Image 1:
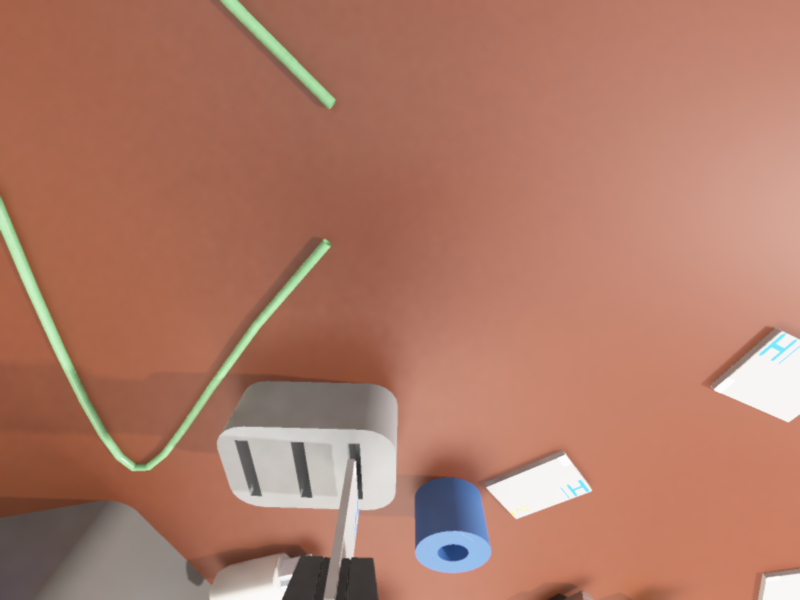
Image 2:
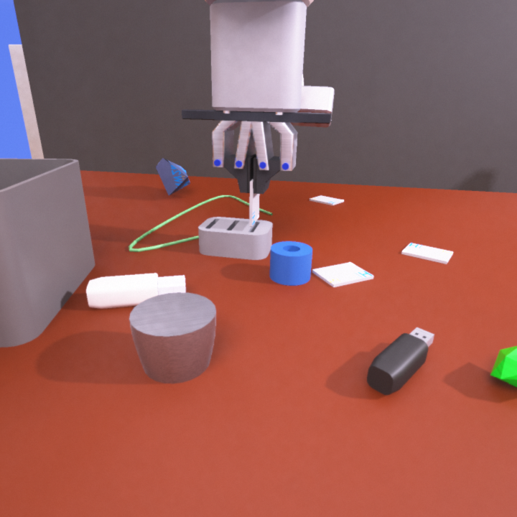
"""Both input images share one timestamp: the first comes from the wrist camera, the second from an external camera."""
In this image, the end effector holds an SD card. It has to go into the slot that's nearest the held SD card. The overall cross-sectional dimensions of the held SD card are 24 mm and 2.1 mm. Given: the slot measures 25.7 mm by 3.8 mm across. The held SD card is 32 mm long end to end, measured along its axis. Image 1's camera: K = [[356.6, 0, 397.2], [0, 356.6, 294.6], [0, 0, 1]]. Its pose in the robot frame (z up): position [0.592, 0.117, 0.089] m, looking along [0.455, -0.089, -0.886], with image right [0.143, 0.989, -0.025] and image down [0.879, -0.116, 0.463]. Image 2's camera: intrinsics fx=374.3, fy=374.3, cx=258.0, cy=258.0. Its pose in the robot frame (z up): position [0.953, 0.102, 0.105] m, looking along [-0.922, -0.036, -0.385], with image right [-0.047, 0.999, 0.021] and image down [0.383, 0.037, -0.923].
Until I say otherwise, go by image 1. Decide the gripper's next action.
It's lined up and straight, so guide it straight in.
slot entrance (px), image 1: (355, 472)
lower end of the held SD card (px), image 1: (353, 486)
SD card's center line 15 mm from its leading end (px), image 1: (345, 541)
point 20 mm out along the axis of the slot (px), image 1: (345, 544)
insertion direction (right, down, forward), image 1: [0.03, -0.46, 0.89]
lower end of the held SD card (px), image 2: (254, 221)
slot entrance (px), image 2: (254, 226)
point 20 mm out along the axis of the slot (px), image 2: (254, 200)
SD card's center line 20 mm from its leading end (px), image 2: (254, 195)
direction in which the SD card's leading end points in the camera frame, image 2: [-0.02, 0.92, 0.39]
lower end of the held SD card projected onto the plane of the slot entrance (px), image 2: (254, 226)
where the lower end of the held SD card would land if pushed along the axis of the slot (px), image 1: (355, 473)
